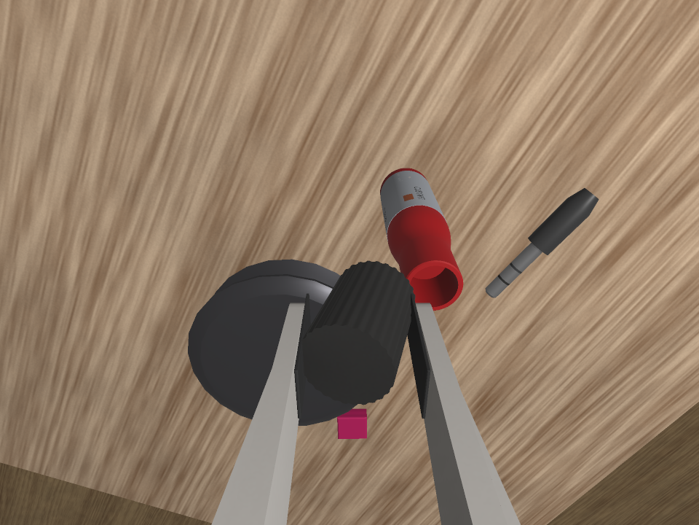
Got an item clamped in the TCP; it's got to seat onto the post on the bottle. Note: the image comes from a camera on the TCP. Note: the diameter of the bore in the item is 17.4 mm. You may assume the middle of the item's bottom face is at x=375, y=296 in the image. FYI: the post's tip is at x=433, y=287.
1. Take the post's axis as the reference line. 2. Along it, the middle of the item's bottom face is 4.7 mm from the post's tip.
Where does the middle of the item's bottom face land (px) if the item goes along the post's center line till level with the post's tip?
x=374, y=287
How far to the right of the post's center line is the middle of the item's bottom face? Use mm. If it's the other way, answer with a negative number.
-15.7
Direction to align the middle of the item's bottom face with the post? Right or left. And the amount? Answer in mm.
15.7 mm right
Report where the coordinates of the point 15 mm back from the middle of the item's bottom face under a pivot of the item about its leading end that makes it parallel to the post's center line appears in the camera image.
x=378, y=332
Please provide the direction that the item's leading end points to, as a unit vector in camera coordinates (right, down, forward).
[0.27, -0.46, 0.85]
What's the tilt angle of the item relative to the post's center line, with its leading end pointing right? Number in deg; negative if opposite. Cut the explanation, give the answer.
15
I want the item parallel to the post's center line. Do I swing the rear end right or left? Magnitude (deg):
15° right
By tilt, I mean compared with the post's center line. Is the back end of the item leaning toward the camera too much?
Yes
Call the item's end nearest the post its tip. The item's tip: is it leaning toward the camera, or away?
away
